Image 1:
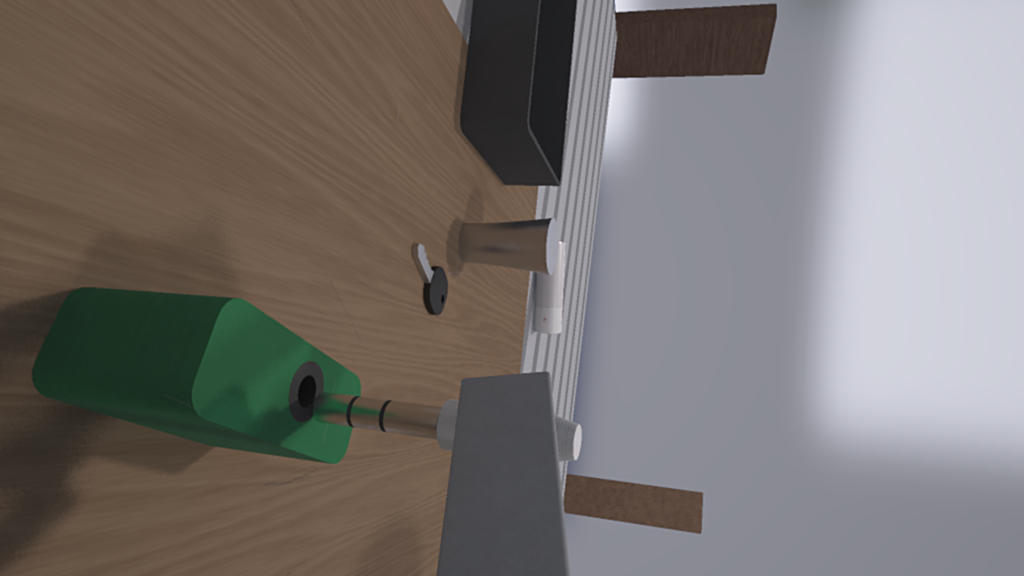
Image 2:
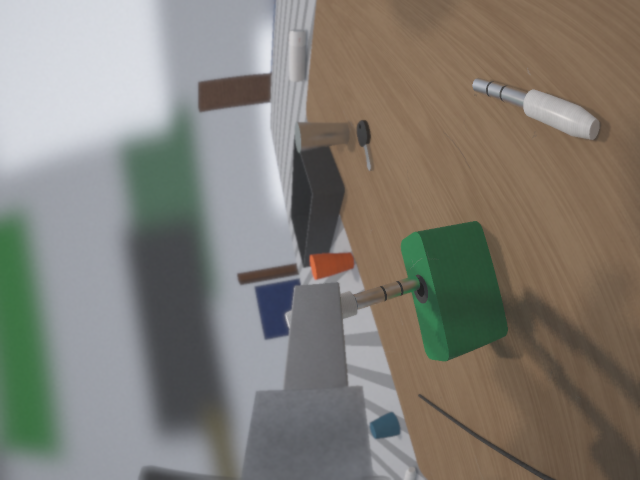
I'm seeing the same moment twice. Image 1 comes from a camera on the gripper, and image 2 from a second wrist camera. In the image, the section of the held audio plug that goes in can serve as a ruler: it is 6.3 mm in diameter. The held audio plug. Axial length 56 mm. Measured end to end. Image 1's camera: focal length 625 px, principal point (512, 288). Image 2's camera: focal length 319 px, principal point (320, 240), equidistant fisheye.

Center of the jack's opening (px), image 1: (307, 391)
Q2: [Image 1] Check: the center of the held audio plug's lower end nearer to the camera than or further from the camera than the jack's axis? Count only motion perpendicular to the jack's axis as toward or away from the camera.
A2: Further
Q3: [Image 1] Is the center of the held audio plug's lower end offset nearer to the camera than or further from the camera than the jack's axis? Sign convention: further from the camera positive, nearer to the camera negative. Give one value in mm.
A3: 2.6
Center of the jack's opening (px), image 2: (420, 289)
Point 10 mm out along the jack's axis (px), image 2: (399, 294)
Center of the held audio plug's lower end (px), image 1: (318, 406)
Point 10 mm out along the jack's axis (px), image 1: (350, 396)
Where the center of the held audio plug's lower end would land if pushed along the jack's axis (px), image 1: (311, 405)
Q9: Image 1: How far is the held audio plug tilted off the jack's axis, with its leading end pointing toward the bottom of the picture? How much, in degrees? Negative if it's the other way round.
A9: -1
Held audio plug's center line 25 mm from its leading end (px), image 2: (364, 299)
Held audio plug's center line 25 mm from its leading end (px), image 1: (424, 421)
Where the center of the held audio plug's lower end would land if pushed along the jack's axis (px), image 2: (420, 281)
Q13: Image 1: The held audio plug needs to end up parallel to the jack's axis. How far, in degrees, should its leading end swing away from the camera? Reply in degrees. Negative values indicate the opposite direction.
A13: -4
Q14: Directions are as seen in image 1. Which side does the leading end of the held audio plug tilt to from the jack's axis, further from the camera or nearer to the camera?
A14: Further
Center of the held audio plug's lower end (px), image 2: (417, 282)
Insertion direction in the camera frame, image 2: [0.96, -0.16, 0.21]
